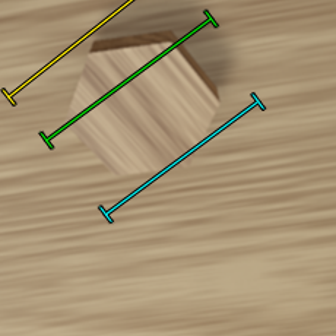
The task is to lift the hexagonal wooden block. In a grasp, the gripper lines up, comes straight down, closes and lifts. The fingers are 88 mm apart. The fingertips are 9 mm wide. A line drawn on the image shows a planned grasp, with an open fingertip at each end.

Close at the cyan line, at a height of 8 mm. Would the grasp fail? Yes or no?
Yes
